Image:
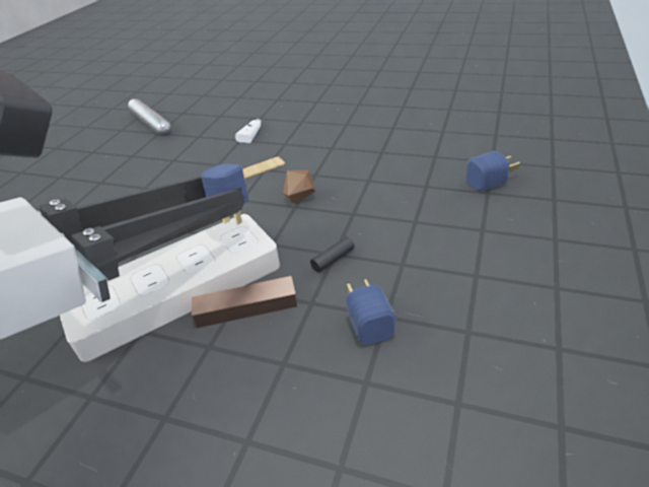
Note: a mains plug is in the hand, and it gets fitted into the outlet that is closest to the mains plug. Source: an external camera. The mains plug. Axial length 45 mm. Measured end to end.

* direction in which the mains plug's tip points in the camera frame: [0.12, 0.90, 0.42]
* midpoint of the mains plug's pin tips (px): x=233, y=223
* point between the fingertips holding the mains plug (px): x=229, y=191
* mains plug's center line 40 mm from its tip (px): x=222, y=174
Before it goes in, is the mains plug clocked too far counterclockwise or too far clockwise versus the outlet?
counterclockwise
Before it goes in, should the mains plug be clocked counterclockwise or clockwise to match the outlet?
clockwise
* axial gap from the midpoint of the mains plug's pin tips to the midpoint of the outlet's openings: 14 mm
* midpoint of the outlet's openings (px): x=238, y=239
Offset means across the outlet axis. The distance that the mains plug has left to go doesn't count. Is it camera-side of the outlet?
No.
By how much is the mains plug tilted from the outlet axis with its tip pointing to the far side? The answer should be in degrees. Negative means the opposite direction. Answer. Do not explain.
-14.6
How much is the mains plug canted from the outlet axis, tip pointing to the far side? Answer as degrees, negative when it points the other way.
-14.6
